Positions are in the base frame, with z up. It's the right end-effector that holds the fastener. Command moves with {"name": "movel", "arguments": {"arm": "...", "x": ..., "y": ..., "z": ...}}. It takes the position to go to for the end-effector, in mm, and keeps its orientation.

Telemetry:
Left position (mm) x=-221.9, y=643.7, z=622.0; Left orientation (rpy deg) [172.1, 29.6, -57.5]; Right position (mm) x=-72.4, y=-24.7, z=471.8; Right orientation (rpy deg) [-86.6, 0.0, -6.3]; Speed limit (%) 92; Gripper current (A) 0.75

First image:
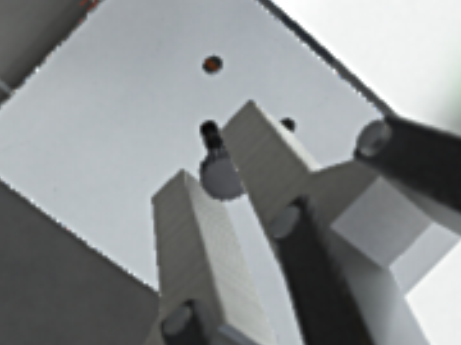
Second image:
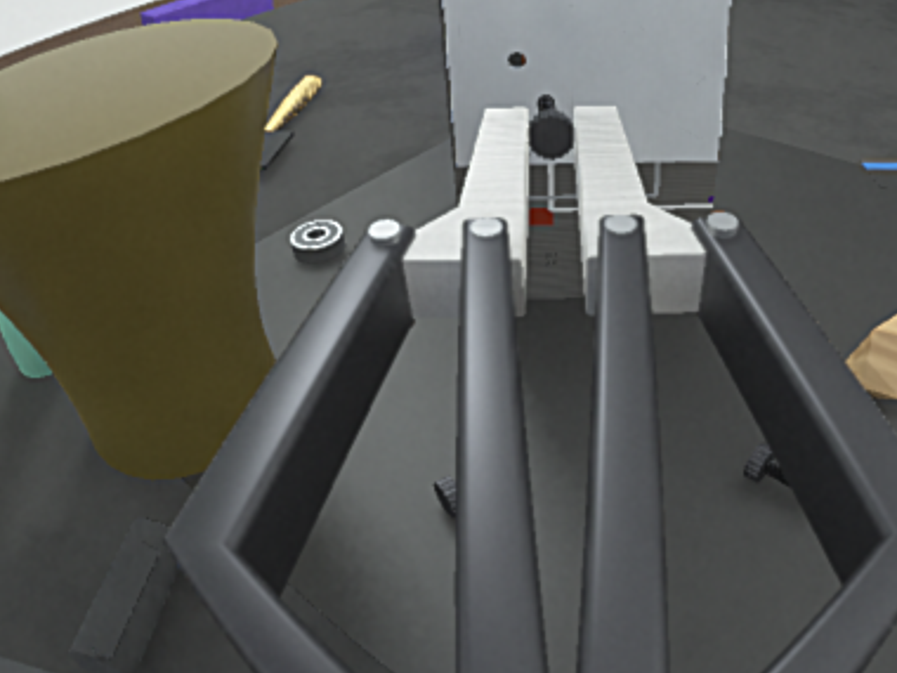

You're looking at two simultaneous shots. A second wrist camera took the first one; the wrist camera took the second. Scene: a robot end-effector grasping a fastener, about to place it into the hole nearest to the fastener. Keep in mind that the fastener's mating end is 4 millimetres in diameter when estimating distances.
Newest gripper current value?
0.75 A
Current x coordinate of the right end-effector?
-72.4
